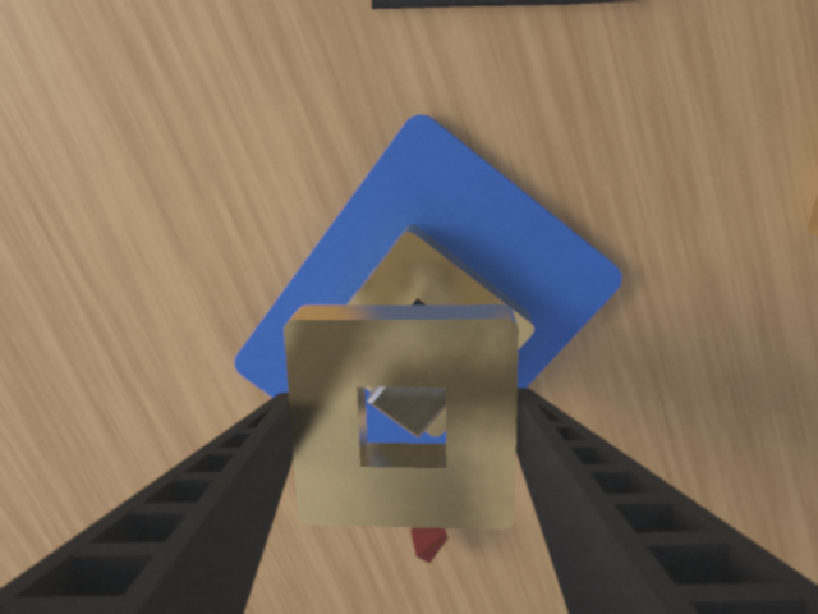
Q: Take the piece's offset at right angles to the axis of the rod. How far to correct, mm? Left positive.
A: -1.1 mm

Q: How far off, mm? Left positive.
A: 1.1 mm

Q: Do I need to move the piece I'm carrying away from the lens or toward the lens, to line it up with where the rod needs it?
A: I need to move it away from the lens.

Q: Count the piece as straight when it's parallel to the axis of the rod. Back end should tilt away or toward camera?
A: away

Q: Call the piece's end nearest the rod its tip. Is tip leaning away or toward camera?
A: away

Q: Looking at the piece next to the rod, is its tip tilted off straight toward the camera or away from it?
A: Its tip is tilted off away from the camera.
